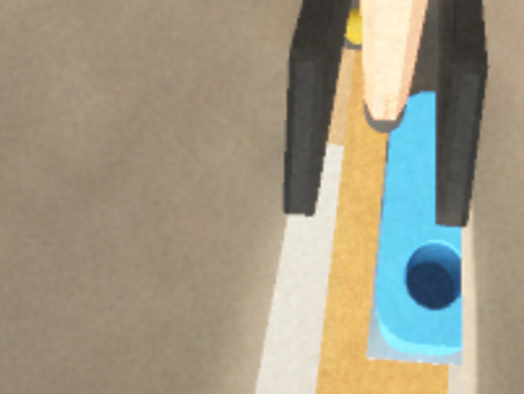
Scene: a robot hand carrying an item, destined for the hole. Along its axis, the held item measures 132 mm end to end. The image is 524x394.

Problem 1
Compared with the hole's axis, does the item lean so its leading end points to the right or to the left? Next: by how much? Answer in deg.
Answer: left, 1°
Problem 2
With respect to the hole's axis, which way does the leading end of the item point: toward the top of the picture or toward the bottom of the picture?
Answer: up
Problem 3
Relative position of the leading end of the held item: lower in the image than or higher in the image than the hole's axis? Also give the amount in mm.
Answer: higher, 21.6 mm
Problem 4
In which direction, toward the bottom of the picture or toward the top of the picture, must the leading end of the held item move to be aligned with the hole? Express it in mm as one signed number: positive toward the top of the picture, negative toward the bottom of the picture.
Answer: -21.6
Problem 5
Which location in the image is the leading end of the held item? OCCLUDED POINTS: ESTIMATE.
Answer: (384, 112)
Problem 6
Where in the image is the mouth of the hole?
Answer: (435, 274)
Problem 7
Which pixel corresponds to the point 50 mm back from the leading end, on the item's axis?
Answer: (389, 49)
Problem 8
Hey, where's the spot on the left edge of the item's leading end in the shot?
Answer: (369, 112)
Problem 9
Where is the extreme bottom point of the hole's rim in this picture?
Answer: (435, 308)
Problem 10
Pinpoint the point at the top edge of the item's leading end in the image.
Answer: (384, 97)
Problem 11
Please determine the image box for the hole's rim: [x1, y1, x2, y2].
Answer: [405, 242, 465, 308]
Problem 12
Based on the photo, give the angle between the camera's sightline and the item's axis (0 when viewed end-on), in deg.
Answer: 10°
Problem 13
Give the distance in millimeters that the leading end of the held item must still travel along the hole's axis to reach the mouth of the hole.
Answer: Unclear when looking along the axis: probably 49 to 74 mm. A side view would help.
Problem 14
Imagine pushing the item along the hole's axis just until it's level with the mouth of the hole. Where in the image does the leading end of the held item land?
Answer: (384, 175)
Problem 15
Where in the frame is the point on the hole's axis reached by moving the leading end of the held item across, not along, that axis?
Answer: (451, 239)
